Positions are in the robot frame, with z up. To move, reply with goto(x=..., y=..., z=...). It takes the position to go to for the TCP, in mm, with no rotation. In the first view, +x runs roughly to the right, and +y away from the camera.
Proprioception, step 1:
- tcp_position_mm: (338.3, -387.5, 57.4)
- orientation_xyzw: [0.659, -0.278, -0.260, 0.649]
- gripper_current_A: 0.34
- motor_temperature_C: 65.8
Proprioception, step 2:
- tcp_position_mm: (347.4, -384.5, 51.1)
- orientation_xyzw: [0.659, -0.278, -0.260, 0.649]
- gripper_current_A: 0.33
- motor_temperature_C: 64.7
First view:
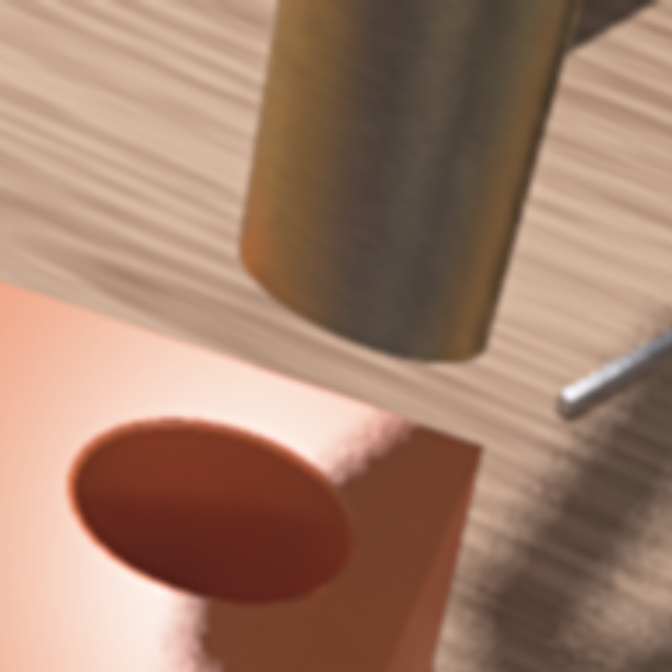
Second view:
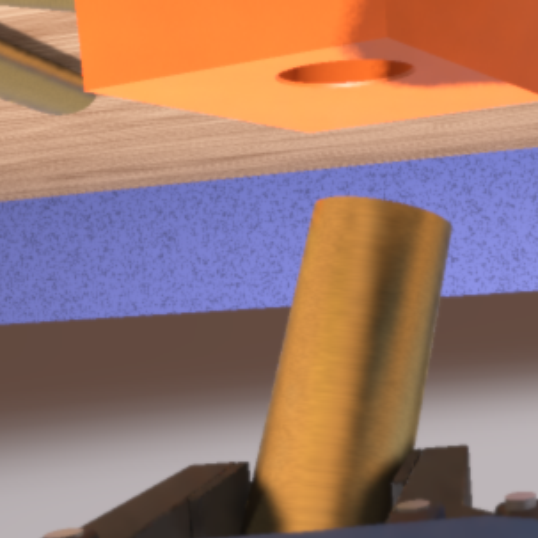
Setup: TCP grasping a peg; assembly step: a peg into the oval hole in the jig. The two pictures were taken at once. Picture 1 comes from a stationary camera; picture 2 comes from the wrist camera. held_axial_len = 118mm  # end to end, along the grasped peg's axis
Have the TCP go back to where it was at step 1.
goto(x=338.3, y=-387.5, z=57.4)
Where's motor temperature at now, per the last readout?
64.7 C
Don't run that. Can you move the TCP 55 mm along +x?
goto(x=402.4, y=-384.5, z=51.1)
